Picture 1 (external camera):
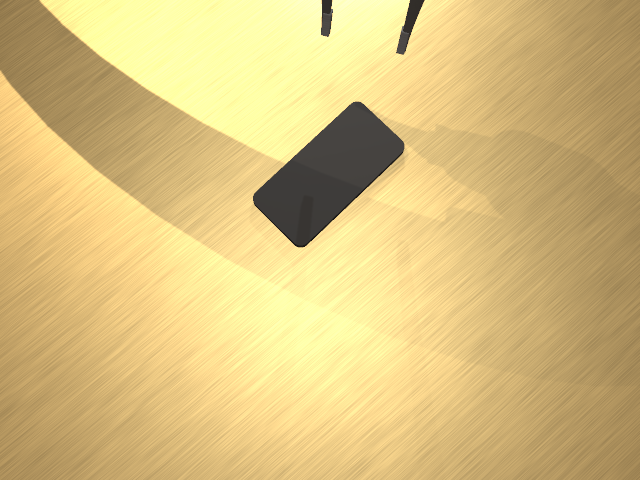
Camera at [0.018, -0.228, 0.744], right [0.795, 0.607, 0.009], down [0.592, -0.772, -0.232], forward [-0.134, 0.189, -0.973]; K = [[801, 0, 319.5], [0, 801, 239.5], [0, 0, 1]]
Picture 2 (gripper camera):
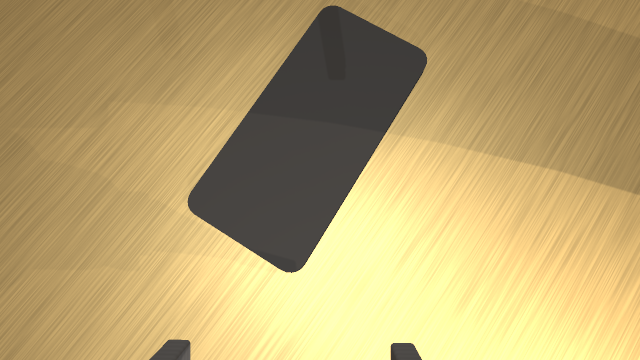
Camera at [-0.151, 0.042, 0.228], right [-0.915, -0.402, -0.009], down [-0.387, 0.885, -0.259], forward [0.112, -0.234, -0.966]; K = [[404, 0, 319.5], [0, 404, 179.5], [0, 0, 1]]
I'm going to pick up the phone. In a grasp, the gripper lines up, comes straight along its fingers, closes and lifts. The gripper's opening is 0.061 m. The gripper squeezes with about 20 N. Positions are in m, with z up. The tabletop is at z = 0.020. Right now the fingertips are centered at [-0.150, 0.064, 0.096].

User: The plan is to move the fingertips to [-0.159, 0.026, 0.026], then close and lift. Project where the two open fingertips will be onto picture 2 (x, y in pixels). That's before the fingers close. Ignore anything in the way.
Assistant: [288, 262] and [412, 264]

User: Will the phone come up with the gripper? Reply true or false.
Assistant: false

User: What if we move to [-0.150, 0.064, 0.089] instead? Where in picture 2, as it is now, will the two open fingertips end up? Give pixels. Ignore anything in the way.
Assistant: [197, 349] and [387, 352]
